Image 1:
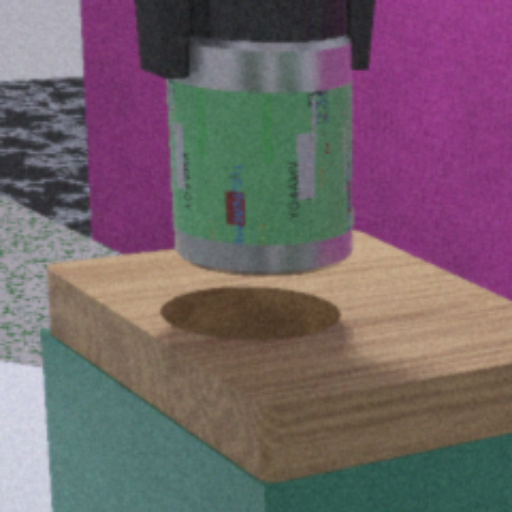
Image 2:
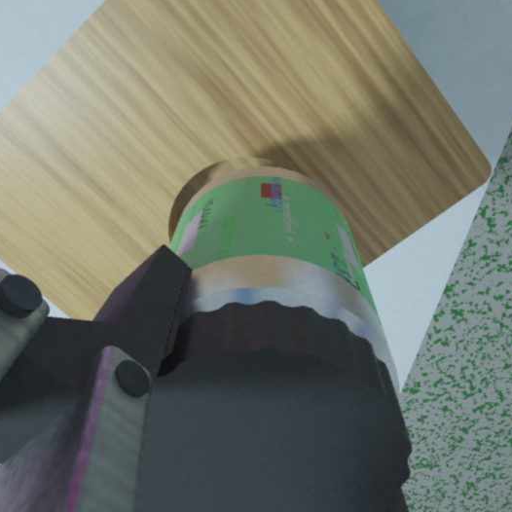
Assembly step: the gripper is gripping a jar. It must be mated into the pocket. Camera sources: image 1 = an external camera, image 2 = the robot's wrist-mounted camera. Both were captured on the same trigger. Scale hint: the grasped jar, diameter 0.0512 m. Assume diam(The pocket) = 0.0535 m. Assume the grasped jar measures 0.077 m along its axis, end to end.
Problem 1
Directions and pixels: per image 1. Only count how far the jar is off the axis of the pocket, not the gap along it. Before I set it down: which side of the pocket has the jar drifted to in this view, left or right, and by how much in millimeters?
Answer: Right, 4.1 millimeters

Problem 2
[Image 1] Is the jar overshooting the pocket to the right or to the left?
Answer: right

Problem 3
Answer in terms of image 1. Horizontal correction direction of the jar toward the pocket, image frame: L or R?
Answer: L

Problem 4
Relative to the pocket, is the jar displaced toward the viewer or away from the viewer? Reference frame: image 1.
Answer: Toward the viewer
